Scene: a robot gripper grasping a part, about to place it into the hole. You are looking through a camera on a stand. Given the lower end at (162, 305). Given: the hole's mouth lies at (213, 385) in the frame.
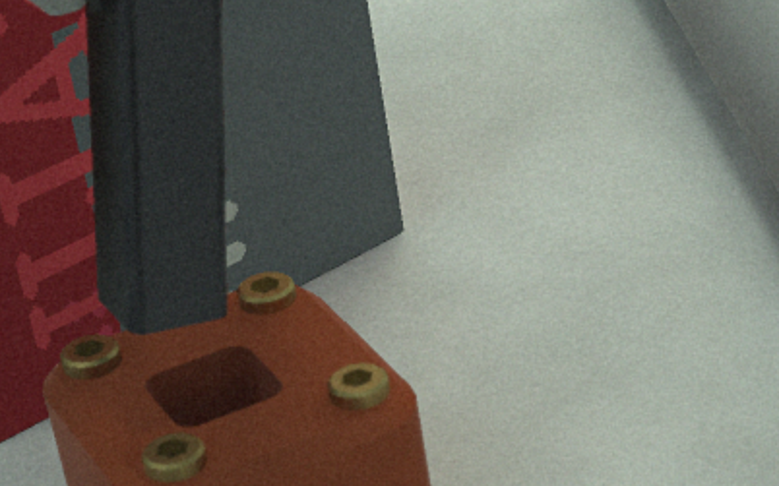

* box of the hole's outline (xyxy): [138, 341, 289, 432]
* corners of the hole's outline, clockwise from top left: (138, 380), (243, 341), (289, 391), (181, 432)
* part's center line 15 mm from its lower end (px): (158, 158)
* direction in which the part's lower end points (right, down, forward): [-0.07, 0.88, 0.47]
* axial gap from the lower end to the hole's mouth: 11 mm
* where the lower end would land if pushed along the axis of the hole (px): (183, 399)
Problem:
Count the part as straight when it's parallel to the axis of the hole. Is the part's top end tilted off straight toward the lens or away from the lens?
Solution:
Away from the lens, 3.3 degrees.
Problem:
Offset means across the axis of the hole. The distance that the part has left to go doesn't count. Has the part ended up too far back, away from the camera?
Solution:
No
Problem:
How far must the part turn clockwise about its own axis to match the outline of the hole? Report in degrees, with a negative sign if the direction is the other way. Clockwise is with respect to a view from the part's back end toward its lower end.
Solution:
1.5
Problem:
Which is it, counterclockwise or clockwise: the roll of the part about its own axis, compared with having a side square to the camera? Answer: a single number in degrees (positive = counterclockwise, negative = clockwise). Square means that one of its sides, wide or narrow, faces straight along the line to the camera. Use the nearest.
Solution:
22.4
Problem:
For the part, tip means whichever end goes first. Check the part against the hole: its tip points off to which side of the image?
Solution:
Left
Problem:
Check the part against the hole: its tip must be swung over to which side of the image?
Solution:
Right
